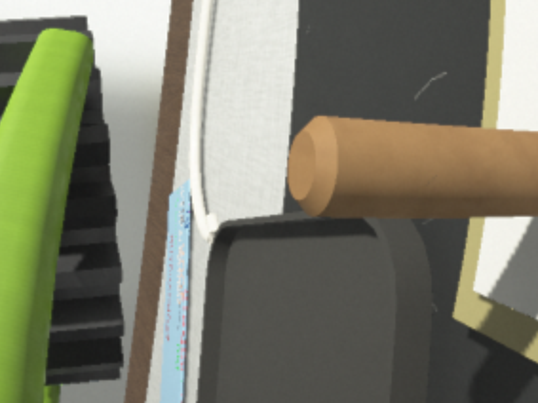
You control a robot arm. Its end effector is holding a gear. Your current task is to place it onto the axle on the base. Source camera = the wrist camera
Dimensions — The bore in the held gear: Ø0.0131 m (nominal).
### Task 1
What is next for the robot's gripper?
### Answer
Swing the gear's rear end 11° toward the top of the picture, pivoting on its leading end. Move the gear 5.3 mm toward the top of the picture and 10.0 mm to the far side. Then guide it straight on.
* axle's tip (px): (301, 165)
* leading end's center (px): (96, 197)
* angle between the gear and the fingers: 74°
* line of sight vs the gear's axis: 85°
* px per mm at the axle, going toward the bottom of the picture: 7.9
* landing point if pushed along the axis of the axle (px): (332, 211)
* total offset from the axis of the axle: 11.3 mm
